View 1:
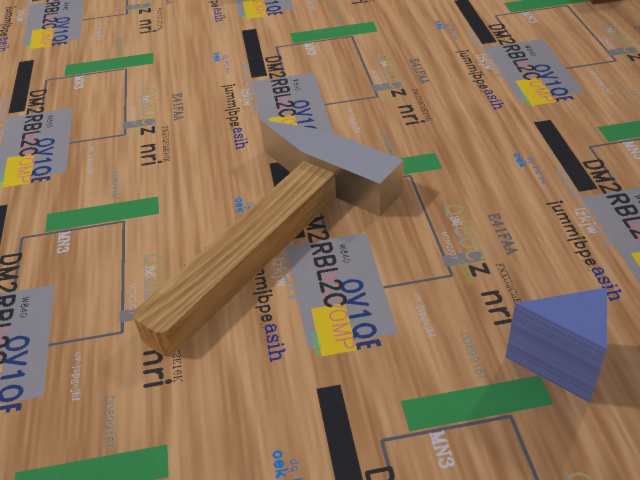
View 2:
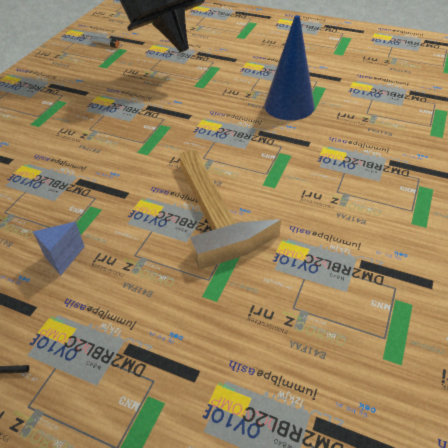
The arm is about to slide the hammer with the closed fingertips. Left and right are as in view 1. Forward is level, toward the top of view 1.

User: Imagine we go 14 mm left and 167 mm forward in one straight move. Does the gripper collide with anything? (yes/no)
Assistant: yes
